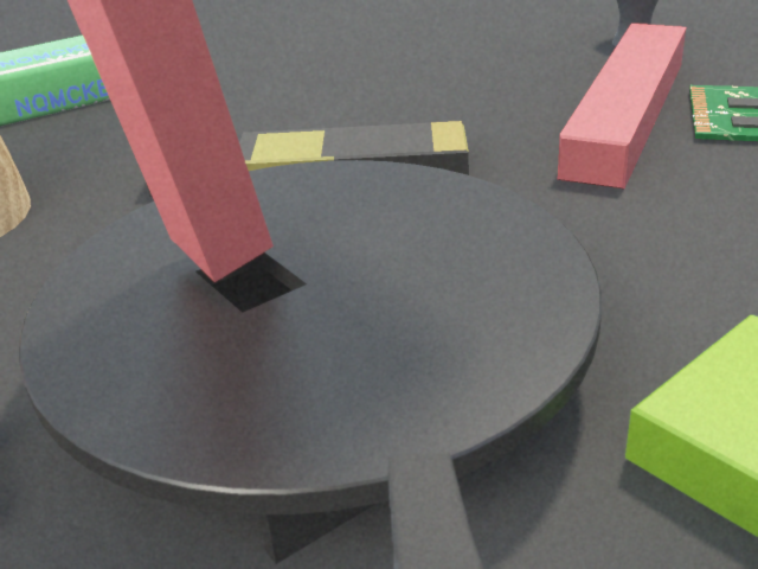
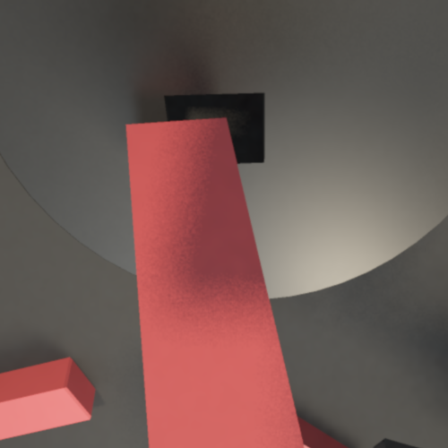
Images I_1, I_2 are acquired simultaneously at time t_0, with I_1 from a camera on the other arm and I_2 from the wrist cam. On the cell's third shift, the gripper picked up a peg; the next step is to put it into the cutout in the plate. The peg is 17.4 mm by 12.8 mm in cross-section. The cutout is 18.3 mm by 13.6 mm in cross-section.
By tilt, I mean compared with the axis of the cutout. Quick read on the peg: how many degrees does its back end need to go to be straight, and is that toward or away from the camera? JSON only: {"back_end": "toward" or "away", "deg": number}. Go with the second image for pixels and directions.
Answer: {"back_end": "toward", "deg": 11.1}
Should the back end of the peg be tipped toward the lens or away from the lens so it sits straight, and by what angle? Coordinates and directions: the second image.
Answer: Toward the lens, 11.1°
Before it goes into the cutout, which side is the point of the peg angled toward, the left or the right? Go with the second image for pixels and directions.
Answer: It's angled toward the left.
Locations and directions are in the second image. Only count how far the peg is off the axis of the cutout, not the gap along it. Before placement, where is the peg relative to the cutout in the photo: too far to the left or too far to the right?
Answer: It's too far to the left.
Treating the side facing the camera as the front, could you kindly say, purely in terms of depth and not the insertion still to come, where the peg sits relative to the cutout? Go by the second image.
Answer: Behind it
